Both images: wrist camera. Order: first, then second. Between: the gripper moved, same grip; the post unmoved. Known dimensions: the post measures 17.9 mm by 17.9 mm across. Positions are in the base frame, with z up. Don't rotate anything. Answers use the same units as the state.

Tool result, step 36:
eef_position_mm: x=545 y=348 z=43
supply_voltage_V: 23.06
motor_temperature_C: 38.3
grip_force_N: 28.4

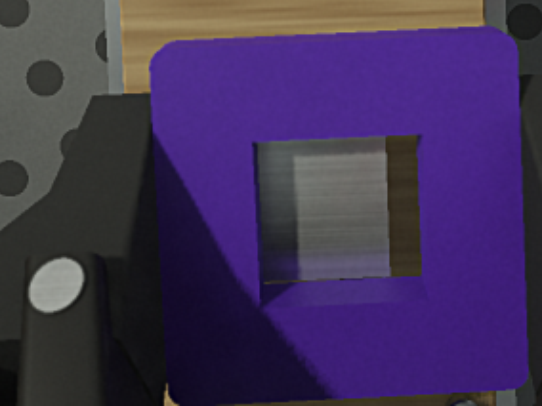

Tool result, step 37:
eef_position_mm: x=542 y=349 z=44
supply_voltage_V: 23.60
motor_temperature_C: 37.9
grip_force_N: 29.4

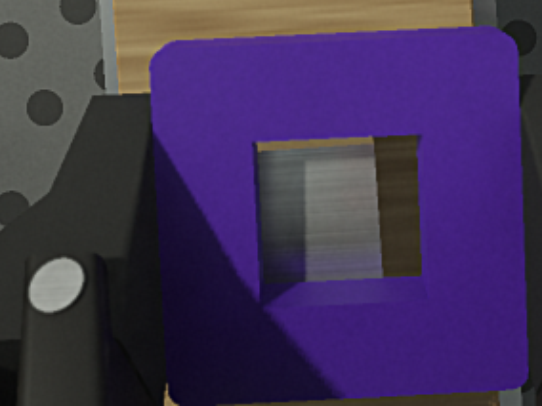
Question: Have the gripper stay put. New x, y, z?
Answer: x=542 y=349 z=44
